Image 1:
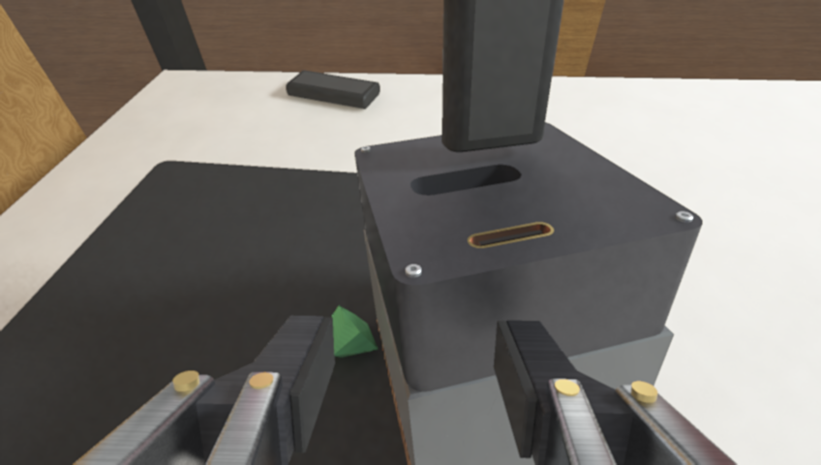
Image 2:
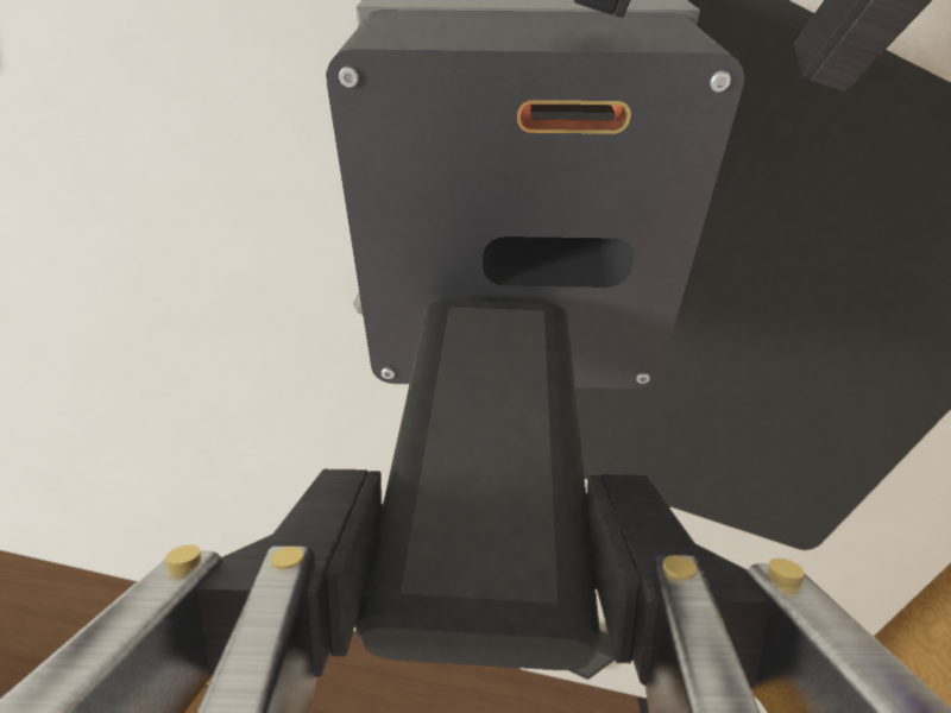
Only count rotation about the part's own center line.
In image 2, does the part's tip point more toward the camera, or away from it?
away

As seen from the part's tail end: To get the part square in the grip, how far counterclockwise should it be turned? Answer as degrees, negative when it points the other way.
0

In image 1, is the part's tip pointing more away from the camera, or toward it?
away
